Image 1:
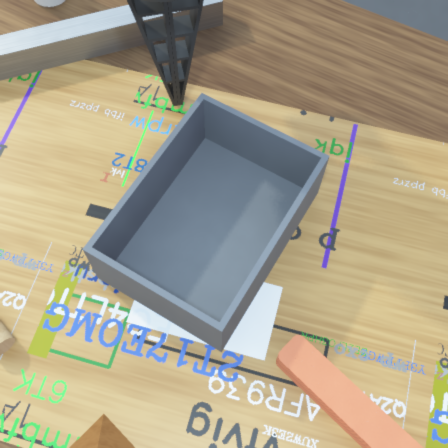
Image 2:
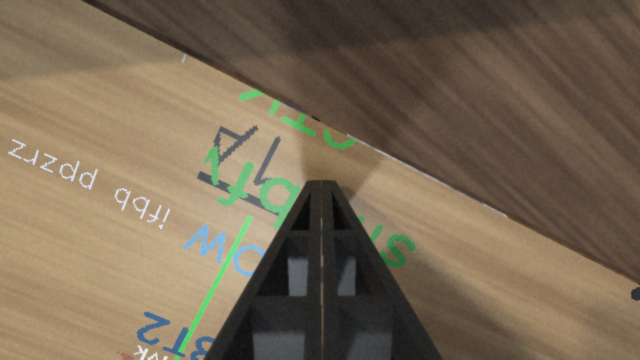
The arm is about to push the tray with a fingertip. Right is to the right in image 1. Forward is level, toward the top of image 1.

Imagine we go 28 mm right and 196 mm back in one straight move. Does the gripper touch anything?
Yes.
